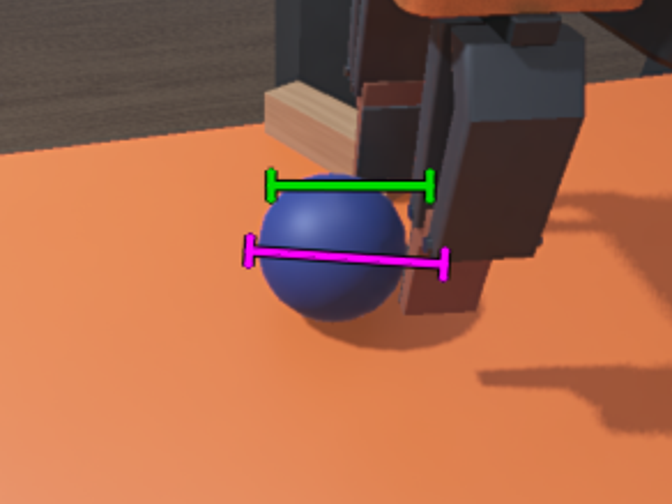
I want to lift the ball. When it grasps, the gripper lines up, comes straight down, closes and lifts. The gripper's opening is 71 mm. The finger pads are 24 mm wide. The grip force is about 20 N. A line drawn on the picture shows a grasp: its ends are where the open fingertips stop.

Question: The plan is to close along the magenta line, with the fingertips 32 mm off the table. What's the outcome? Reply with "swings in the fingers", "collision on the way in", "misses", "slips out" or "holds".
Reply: holds
